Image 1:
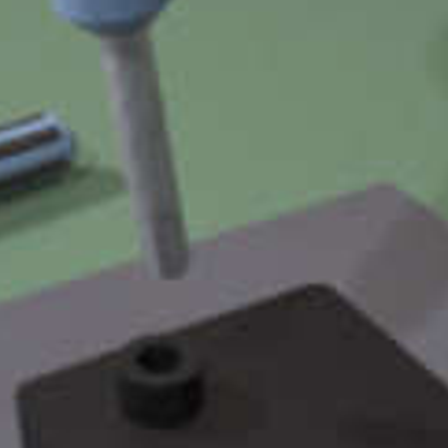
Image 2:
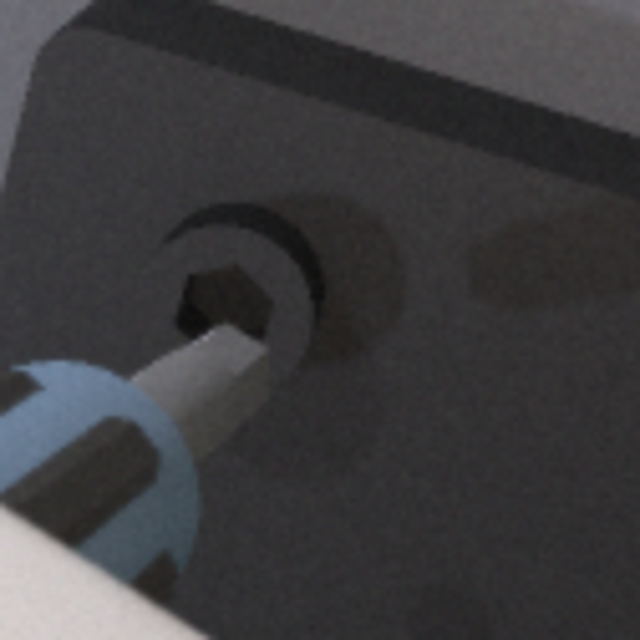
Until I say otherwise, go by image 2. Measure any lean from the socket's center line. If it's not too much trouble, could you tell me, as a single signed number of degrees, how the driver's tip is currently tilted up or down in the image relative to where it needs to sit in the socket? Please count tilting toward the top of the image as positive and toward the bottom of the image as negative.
-4°
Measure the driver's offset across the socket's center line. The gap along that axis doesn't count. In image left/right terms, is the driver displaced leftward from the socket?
No
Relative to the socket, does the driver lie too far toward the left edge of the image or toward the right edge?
It lies too far toward the right edge.
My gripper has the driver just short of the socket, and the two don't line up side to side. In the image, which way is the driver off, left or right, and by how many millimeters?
Right, 2.0 mm
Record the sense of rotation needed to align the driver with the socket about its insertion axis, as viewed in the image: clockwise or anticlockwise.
clockwise
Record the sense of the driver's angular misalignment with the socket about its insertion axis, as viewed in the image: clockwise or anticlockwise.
anticlockwise
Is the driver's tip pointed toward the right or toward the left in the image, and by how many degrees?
Toward the right, 6°
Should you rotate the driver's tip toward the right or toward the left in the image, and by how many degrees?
Toward the left, 6°
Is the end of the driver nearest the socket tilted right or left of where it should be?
right
